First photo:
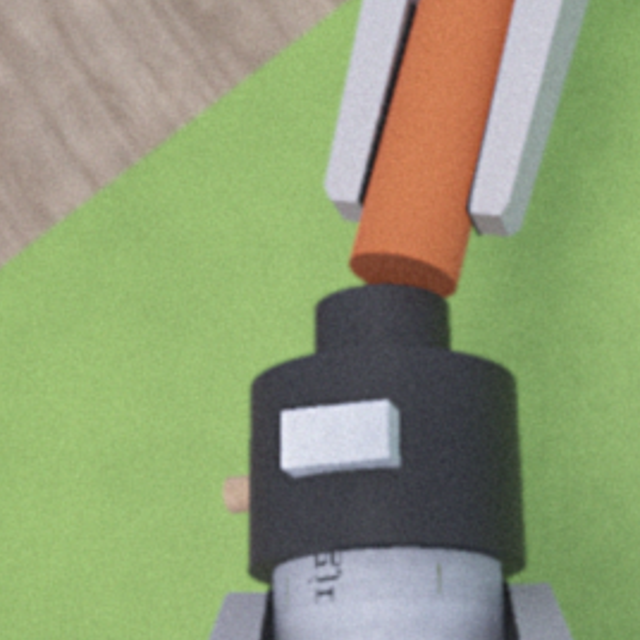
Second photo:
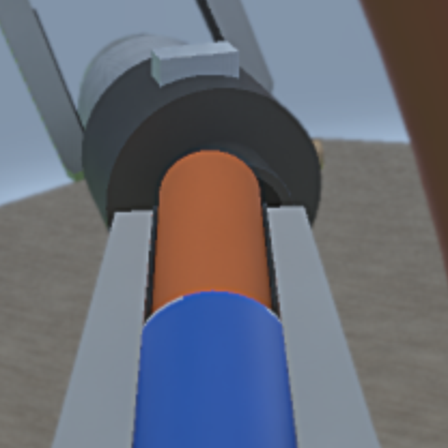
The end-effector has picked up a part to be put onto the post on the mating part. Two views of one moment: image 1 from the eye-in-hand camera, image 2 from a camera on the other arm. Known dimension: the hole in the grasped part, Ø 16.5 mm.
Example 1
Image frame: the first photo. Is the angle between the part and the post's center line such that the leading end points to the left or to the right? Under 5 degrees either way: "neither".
Left
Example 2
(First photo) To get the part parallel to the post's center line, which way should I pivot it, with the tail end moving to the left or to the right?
Left
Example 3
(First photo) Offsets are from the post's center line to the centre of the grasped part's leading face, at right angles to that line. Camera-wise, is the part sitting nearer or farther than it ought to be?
farther
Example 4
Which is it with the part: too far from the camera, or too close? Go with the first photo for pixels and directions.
Too far from the camera, 7.3 mm.
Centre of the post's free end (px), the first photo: [402, 276]
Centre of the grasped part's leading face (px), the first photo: [381, 308]
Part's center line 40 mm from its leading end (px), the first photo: [388, 572]
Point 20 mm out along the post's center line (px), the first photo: [370, 403]
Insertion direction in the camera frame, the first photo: [0.22, -0.92, 0.33]
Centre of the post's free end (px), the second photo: [209, 196]
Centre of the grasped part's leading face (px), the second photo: [236, 221]
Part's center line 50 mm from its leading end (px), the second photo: [169, 132]
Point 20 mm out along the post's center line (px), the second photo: [208, 147]
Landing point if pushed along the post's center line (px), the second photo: [237, 229]
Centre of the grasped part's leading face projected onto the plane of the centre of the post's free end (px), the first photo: [386, 290]
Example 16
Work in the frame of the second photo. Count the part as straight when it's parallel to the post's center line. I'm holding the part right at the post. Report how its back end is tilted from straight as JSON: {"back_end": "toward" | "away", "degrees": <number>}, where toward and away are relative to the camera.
{"back_end": "away", "degrees": 4.1}
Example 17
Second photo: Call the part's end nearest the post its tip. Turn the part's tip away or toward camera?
away
